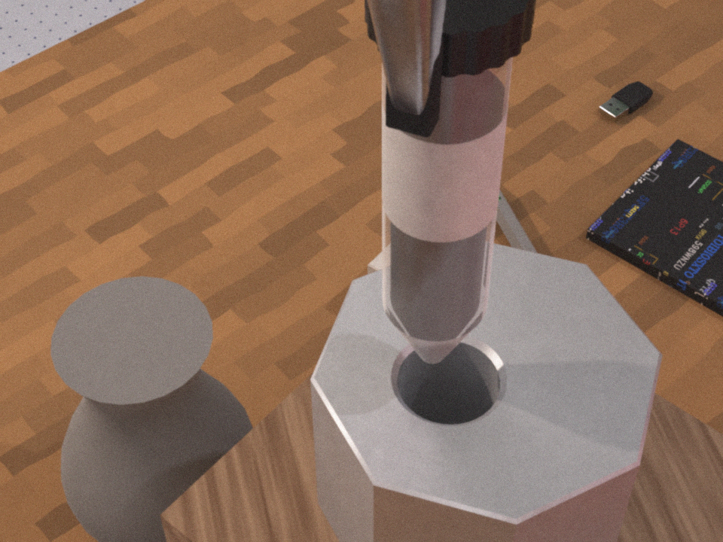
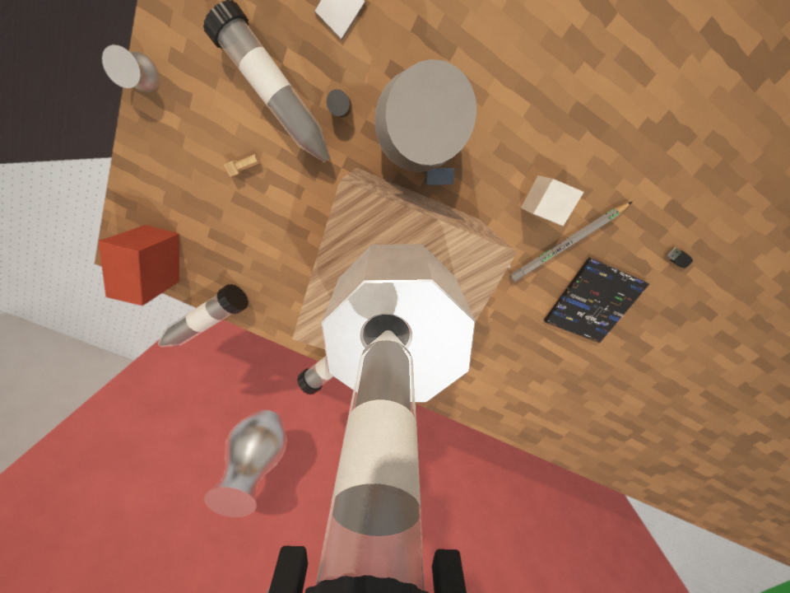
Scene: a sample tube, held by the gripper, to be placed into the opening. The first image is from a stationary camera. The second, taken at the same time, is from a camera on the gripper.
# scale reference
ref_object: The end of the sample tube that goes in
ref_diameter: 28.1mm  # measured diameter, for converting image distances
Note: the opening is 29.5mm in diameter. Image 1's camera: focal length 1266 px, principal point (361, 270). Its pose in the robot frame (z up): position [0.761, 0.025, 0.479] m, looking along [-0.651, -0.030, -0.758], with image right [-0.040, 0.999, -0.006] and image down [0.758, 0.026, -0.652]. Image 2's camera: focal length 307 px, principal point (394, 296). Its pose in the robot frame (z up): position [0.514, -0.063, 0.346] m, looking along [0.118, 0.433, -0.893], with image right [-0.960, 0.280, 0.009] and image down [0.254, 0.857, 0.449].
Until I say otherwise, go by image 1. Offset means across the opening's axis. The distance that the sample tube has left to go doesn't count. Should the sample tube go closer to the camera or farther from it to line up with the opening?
Closer

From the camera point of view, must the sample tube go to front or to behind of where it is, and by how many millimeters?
To front, 2.6 mm

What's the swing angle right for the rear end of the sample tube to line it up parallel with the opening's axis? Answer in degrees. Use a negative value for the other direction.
0.3

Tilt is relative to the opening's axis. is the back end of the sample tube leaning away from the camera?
no

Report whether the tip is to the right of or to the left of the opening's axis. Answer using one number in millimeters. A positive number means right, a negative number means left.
-5.2

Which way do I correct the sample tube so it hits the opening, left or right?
right

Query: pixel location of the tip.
(432, 353)

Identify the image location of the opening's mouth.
(448, 377)

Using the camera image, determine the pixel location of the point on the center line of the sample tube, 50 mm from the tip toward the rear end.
(437, 238)

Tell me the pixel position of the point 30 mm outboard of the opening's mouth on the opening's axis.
(454, 311)

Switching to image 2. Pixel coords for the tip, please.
(388, 335)

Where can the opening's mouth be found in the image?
(386, 336)

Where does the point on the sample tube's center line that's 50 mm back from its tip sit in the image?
(383, 397)

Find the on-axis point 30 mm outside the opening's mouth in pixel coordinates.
(385, 367)

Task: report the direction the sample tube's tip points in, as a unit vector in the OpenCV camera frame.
[0.02, -0.45, 0.89]

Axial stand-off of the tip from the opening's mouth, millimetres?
7.3 mm

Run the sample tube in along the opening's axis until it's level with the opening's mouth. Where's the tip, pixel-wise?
(388, 328)

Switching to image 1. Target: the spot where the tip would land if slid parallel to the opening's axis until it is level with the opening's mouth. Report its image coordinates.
(431, 369)

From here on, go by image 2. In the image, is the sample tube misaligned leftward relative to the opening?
No

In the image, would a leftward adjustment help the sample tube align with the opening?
Yes
